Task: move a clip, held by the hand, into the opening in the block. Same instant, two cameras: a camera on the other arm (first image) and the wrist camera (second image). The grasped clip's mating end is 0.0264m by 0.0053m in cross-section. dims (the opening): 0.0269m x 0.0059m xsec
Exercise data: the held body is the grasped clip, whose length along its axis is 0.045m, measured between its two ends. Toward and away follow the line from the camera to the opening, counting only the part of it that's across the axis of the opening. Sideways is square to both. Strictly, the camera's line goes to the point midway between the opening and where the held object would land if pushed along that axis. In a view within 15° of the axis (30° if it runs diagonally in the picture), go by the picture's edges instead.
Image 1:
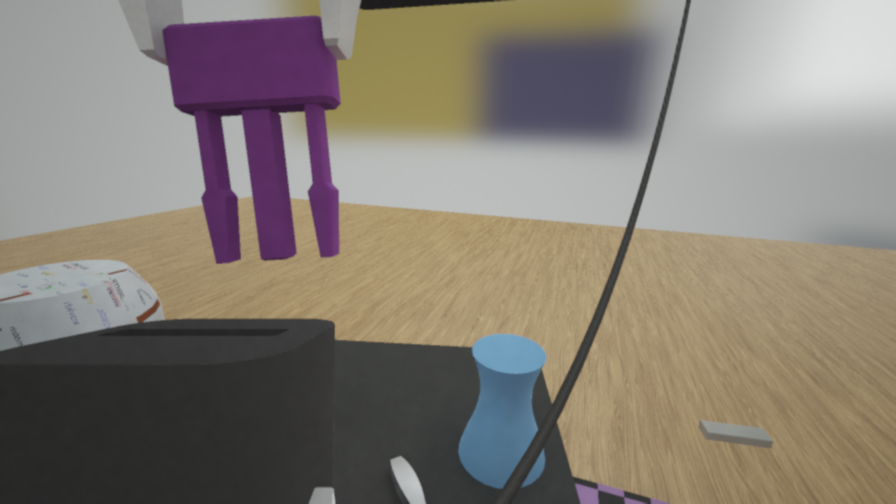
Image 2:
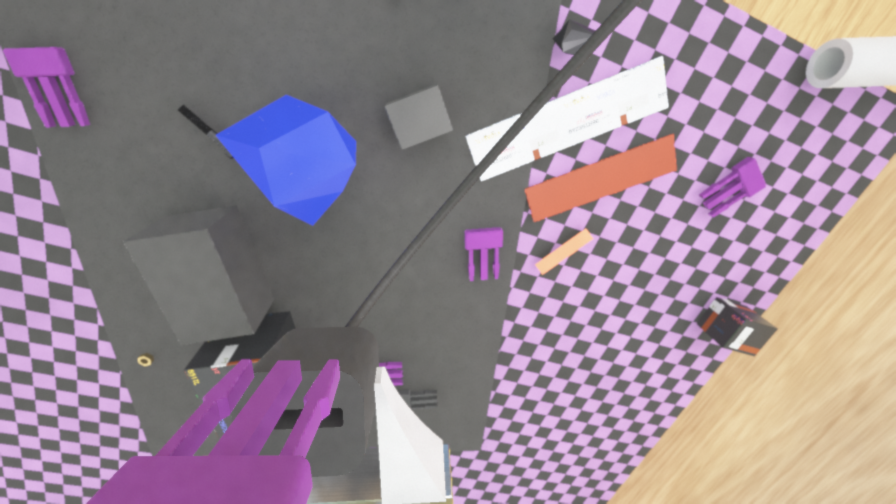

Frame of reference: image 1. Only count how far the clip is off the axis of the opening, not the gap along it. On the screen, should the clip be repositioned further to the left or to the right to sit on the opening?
It should be repositioned further to the left.
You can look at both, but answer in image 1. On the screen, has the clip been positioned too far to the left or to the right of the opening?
It has been positioned too far to the right.
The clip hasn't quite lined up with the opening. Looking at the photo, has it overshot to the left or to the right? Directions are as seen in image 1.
It has overshot to the right.
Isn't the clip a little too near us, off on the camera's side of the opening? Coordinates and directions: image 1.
No
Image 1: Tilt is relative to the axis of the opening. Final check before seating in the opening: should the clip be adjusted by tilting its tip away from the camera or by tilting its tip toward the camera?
It should be adjusted by tilting its tip 7° toward the camera.
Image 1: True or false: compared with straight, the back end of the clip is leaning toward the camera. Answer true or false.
true
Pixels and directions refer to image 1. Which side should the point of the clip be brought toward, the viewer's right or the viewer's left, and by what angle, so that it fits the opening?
The viewer's left, 7°
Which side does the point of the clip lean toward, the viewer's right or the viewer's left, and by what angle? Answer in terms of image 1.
The viewer's right, 7°
